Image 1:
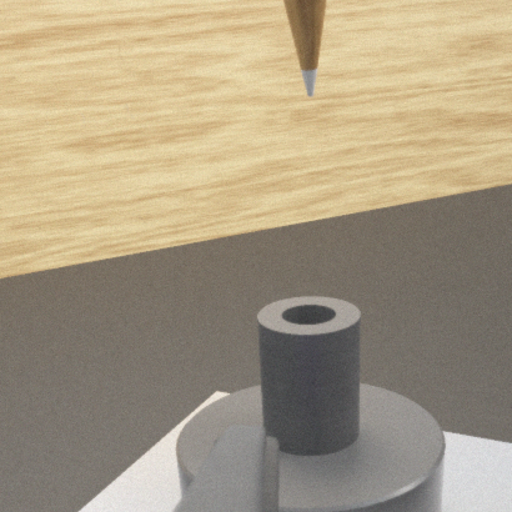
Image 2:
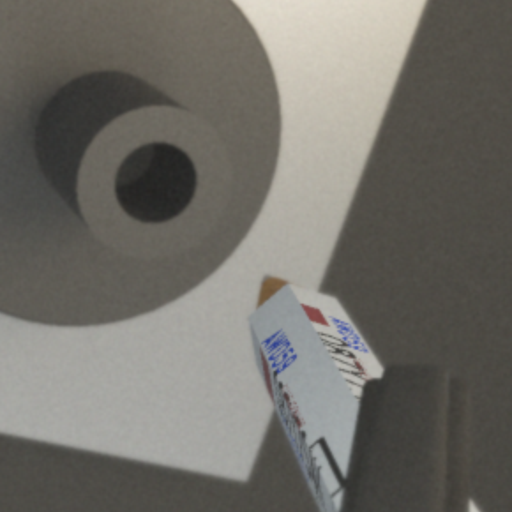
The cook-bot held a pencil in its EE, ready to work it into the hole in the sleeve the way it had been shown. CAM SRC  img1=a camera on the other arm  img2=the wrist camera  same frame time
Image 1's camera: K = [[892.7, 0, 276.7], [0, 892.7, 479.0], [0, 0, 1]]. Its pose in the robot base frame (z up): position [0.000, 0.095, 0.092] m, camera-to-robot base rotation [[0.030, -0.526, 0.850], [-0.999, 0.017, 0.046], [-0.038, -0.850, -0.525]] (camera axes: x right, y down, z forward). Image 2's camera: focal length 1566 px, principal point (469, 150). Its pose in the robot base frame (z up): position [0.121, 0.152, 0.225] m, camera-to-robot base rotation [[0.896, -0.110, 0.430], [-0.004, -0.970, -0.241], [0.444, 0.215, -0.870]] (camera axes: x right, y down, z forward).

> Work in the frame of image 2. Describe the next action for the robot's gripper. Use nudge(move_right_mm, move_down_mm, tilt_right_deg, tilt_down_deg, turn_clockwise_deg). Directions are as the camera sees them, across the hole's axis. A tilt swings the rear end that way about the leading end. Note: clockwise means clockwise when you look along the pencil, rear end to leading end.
nudge(-1.1, -1.2, 11, 2, 0)
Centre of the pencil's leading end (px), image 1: (310, 95)
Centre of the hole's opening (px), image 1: (308, 314)
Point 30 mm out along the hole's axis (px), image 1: (305, 163)
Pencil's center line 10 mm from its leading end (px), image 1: (307, 37)
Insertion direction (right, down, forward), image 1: [0.04, 0.85, 0.53]
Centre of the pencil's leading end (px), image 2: (267, 278)
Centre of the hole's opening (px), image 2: (156, 183)
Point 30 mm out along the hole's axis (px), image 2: (225, 242)
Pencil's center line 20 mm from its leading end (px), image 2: (296, 332)
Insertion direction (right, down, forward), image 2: [-0.44, -0.21, 0.87]
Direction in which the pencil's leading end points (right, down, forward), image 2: [-0.27, -0.19, 0.94]
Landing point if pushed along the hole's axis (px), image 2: (164, 190)
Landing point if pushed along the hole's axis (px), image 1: (314, 312)
